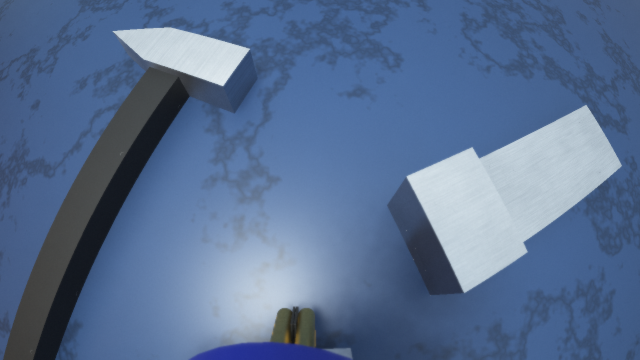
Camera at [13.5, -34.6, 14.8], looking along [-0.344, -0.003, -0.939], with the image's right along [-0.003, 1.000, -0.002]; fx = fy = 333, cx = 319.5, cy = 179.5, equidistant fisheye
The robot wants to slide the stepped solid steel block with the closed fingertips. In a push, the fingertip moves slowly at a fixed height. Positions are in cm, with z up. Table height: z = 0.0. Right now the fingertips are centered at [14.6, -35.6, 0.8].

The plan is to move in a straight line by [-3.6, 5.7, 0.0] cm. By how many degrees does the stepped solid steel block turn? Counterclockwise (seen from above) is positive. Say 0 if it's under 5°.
0

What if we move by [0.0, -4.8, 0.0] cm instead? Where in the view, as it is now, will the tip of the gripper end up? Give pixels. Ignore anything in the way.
[186, 315]
